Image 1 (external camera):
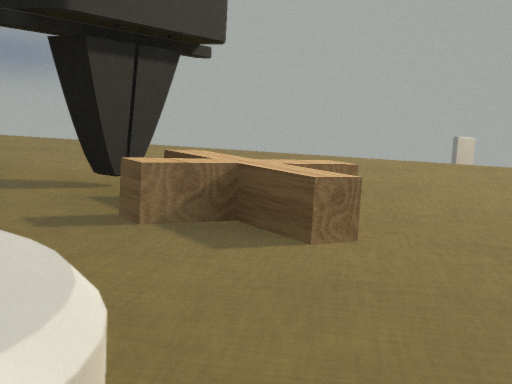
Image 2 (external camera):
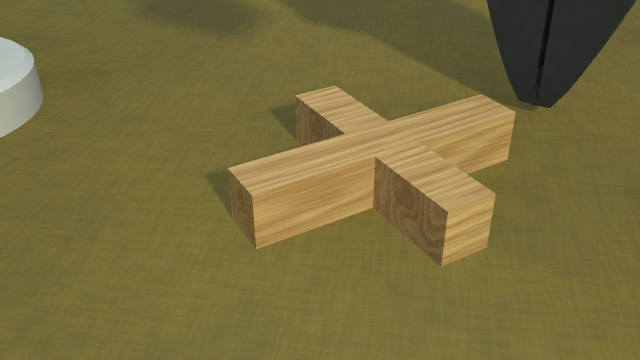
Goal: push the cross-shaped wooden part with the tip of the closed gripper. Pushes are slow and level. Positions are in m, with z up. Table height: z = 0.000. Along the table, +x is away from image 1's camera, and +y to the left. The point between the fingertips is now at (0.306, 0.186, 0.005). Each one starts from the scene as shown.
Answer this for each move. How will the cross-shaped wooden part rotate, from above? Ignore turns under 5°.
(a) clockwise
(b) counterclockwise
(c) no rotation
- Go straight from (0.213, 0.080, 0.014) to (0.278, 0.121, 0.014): b
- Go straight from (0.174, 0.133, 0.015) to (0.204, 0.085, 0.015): b
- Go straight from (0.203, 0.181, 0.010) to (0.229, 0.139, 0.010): c
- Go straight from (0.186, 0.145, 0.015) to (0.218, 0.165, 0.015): a
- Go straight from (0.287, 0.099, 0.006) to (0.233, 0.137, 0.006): b
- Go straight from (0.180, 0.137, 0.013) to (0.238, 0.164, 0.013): a
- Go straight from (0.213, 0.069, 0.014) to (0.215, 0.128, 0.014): a
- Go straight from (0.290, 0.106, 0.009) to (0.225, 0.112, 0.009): a
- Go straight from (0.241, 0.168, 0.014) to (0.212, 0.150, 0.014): b
